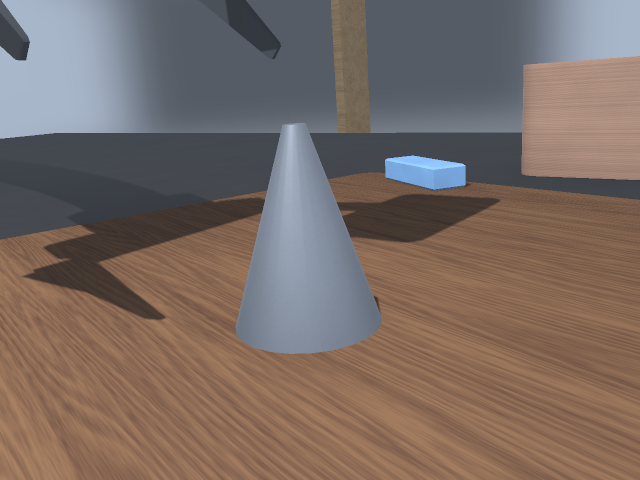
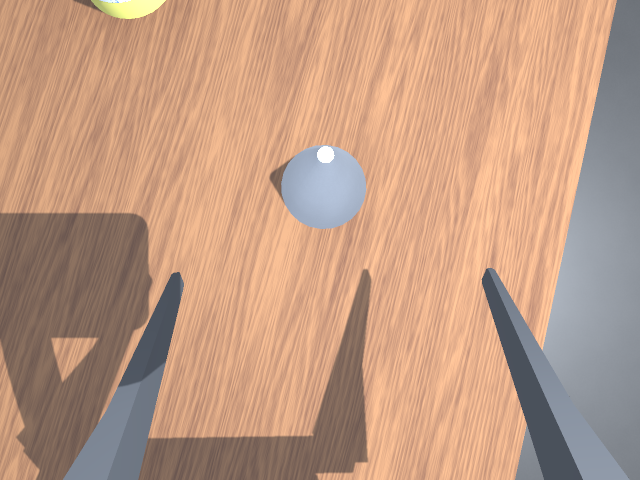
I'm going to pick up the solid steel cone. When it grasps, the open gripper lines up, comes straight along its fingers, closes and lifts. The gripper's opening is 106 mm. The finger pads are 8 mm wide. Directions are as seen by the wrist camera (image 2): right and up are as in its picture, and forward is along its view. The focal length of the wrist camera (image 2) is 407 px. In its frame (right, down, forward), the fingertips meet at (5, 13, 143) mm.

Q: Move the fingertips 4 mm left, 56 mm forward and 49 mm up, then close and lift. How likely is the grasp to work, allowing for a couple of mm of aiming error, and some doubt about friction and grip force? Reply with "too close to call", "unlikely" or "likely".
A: likely

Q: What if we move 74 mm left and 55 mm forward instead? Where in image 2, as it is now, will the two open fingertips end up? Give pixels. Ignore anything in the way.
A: (68, 267) and (287, 264)

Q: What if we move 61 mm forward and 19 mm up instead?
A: (224, 229) and (436, 226)

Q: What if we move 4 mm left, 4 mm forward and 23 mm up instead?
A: (173, 212) and (467, 209)

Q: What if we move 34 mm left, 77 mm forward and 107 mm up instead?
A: (167, 64) and (364, 62)

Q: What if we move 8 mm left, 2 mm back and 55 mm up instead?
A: (157, 119) and (464, 116)
